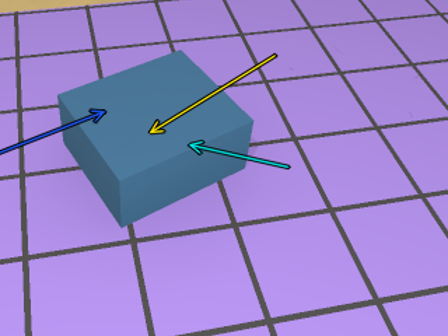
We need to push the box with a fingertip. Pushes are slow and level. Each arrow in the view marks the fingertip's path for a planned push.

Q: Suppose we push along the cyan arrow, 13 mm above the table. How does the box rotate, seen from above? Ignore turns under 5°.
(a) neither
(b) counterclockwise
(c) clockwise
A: b
